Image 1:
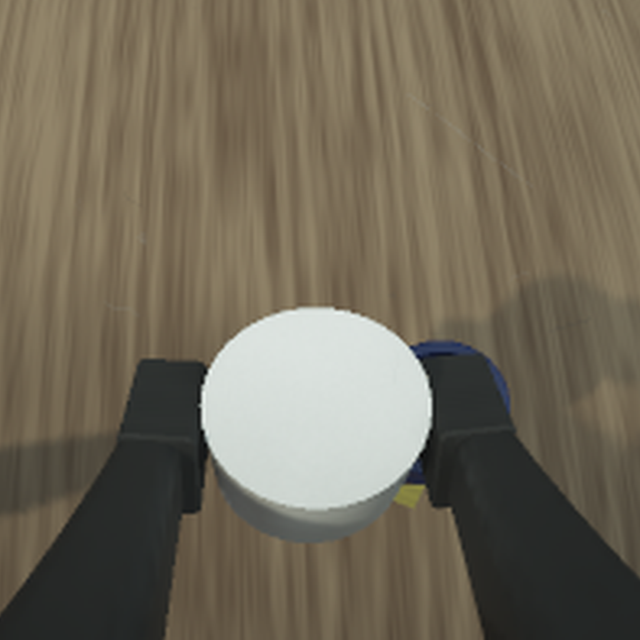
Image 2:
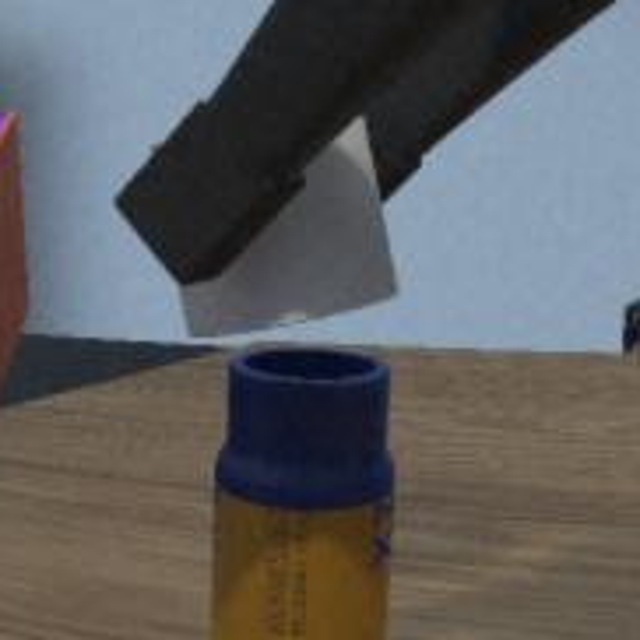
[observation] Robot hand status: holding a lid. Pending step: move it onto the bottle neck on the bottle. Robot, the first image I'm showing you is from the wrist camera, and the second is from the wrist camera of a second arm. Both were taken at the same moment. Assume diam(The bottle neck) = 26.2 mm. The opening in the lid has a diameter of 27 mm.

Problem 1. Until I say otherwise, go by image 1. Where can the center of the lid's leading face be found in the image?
x=309, y=457
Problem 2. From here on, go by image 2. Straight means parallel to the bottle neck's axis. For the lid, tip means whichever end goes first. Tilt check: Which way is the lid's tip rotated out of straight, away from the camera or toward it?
The tip is rotated 6° toward the camera.
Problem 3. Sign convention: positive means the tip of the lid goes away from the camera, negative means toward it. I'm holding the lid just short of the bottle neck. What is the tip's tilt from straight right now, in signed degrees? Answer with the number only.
-6
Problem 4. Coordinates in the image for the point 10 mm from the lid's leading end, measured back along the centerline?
x=279, y=245
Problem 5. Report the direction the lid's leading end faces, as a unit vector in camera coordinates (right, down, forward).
[0.20, 0.98, -0.06]
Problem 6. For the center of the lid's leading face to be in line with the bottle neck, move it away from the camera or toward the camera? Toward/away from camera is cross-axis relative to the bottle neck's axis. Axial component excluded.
away
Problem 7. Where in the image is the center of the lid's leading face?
x=294, y=315
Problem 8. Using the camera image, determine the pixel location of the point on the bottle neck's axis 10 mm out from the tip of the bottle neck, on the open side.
x=312, y=302
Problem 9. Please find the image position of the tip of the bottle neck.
x=310, y=363
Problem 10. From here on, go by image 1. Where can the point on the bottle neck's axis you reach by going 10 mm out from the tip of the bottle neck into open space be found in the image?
x=451, y=402
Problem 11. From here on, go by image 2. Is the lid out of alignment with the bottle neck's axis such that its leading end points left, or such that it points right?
right
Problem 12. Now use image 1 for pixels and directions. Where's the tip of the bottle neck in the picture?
x=439, y=407
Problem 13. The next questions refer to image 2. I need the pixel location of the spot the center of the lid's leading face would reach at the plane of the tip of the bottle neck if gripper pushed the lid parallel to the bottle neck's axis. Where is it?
x=290, y=401
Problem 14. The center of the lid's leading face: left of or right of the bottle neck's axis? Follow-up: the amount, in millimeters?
left, 3 mm
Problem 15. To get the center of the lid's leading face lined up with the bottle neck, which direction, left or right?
right
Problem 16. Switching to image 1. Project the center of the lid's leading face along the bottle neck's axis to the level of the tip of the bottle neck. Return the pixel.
x=306, y=458
